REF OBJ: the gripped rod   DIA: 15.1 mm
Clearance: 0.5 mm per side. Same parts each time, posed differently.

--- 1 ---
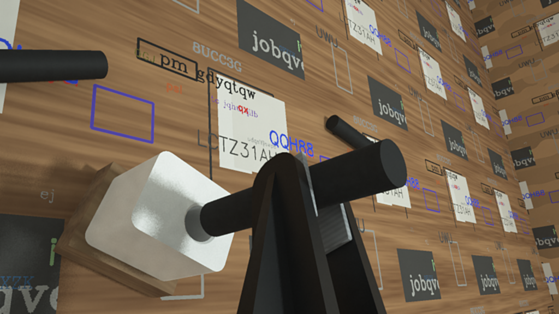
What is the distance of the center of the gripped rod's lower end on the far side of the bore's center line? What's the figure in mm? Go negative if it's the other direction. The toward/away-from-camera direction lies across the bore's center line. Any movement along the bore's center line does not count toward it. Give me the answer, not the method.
0.0

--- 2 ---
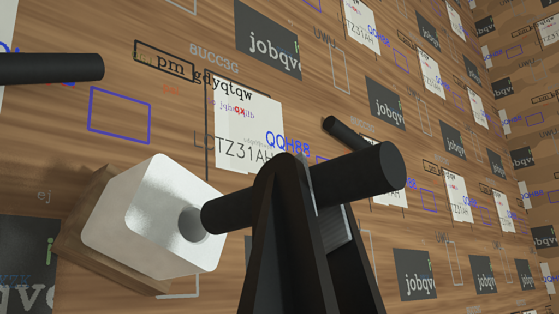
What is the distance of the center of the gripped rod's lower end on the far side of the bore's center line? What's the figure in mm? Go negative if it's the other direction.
0.3

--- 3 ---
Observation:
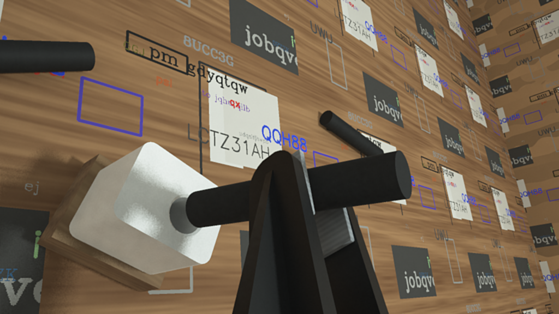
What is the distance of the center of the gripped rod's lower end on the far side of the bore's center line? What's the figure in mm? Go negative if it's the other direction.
-2.0

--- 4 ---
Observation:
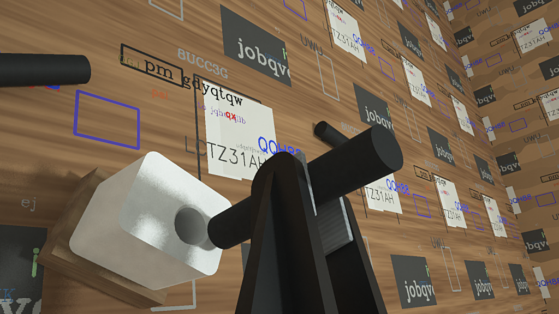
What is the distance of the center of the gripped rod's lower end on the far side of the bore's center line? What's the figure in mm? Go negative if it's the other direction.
8.1

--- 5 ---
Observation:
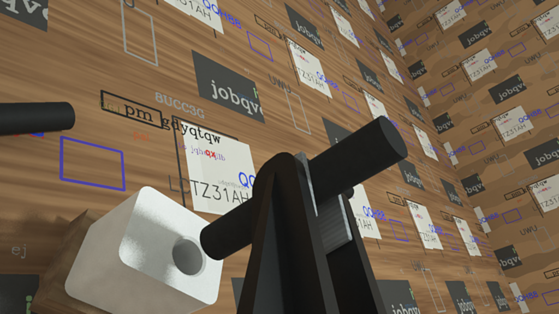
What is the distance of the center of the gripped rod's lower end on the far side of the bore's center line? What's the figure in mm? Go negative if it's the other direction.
0.0

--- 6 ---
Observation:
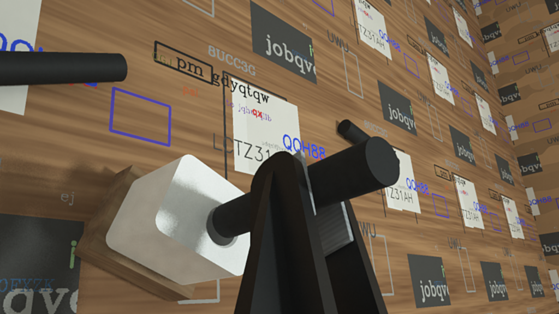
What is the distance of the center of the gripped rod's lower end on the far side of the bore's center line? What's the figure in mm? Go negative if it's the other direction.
1.3

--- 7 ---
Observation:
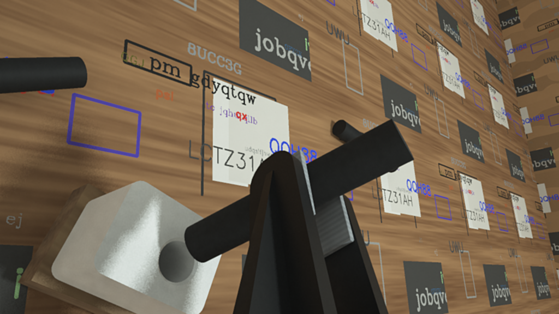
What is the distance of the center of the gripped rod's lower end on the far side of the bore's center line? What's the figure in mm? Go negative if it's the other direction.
3.0
